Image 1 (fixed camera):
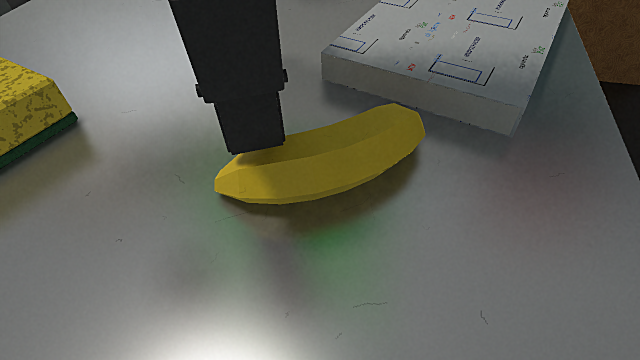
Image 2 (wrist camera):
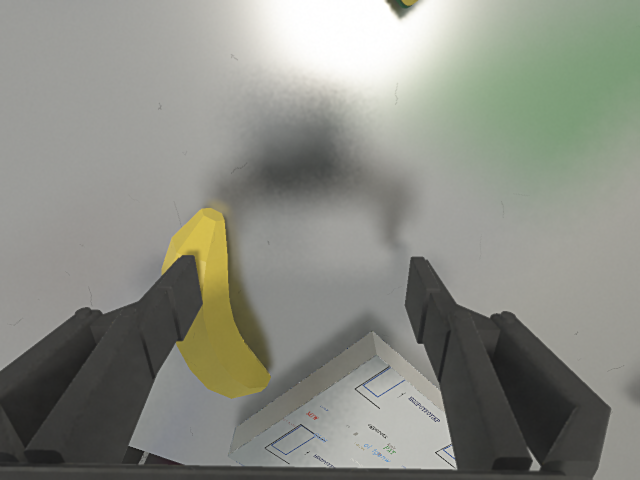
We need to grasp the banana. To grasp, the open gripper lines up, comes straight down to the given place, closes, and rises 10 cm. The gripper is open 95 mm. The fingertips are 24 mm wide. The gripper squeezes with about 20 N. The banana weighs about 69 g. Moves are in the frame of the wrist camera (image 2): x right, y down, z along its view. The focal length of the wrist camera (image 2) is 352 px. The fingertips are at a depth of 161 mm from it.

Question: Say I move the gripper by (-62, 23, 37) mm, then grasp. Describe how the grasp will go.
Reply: It's held firmly, and lifts cleanly.

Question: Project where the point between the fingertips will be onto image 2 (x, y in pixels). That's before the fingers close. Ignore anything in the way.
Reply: (196, 314)

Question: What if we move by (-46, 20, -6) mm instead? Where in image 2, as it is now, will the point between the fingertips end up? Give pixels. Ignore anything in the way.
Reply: (196, 329)

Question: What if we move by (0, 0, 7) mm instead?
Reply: (303, 279)

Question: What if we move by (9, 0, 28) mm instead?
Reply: (321, 275)

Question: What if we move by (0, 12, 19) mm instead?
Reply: (304, 299)

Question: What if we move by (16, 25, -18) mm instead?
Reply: (340, 347)

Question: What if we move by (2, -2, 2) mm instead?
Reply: (306, 277)
